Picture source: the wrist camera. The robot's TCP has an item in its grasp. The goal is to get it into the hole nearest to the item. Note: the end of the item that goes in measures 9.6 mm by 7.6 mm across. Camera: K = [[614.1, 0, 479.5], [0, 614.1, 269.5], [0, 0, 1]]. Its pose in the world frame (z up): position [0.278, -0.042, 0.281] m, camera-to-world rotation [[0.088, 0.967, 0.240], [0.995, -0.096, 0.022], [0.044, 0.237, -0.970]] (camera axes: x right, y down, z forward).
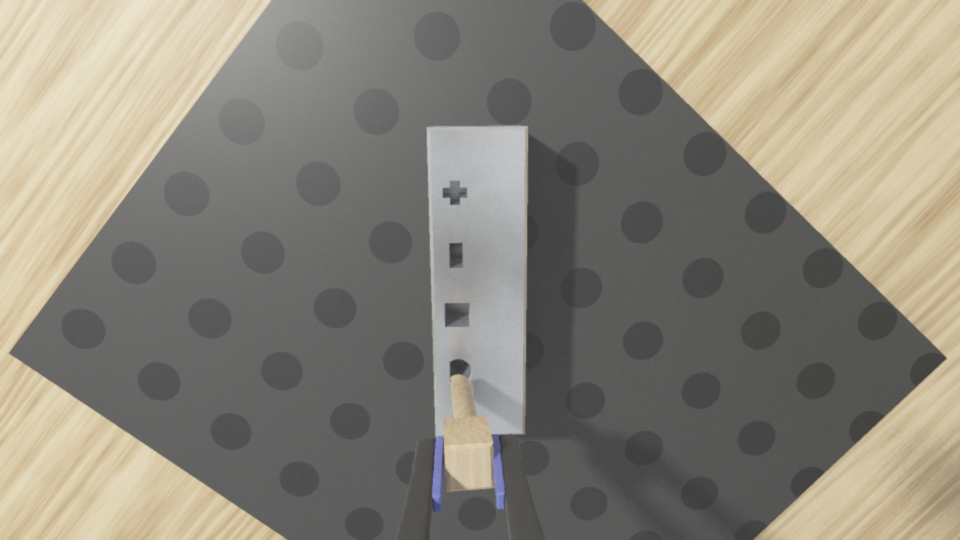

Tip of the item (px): (458, 386)
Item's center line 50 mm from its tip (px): (465, 438)
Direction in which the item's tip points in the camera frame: [-0.08, -0.13, 0.99]
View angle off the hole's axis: 23.2°
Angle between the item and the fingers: 8.8°
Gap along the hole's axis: 14.2 mm
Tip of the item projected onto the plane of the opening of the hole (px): (457, 372)
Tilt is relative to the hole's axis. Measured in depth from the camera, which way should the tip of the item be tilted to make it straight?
Toward the camera
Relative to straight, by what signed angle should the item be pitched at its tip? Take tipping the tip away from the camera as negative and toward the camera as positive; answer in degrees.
+6.1°
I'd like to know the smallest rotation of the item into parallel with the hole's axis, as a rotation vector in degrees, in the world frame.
[3, 6, 0]
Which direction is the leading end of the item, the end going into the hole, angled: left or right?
left
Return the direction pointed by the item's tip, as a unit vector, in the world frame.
[0.10, -0.05, -0.99]
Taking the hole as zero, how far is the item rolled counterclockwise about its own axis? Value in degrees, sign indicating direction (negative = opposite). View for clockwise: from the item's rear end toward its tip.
1.5
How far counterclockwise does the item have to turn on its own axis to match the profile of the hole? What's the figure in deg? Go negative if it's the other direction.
-1.5
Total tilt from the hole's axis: 6.5°
